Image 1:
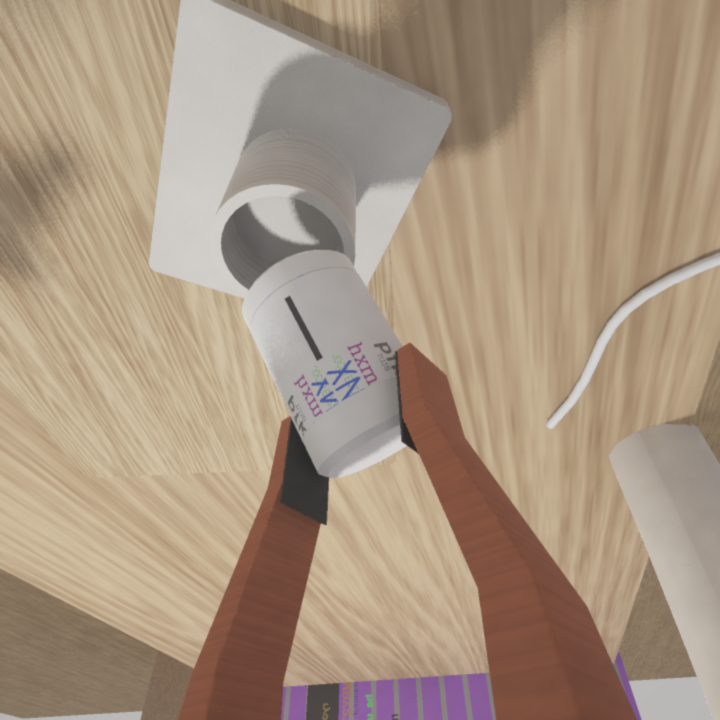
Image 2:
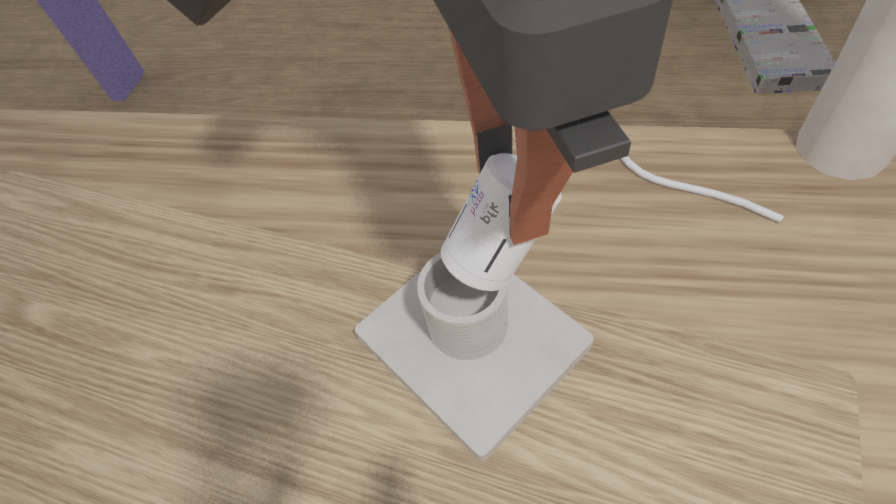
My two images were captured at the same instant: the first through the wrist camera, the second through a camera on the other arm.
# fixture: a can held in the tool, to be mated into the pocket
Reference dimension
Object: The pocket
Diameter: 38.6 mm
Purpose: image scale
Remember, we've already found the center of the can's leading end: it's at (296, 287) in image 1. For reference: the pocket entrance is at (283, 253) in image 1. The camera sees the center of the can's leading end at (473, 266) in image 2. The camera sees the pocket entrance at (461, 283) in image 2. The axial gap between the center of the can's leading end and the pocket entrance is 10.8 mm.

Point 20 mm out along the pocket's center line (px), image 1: (275, 292)
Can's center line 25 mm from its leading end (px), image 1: (332, 354)
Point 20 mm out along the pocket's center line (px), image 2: (458, 261)
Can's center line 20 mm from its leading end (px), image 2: (491, 236)
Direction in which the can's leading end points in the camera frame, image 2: [-0.41, 0.73, 0.54]
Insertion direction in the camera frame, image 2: [0.09, 0.57, 0.82]
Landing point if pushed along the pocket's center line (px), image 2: (474, 278)
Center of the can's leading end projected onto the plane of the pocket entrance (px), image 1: (299, 267)

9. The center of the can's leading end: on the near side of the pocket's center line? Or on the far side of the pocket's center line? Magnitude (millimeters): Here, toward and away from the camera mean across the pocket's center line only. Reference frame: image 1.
3.9 mm to the far side

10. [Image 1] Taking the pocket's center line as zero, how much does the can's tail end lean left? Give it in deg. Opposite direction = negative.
-32

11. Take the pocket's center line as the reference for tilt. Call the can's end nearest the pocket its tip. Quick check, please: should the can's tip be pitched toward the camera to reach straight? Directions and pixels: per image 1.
No

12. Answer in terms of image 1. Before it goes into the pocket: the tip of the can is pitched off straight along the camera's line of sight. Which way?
Toward the lens

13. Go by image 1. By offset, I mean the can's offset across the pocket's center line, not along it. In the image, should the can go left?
Yes

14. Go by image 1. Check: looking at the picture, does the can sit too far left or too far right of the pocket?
Too far right

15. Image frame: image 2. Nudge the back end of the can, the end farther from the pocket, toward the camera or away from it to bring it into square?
Toward the camera

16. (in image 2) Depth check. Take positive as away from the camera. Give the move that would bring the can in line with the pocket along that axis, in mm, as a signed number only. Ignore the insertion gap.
-1.6

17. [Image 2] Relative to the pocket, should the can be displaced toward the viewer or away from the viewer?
Toward the viewer
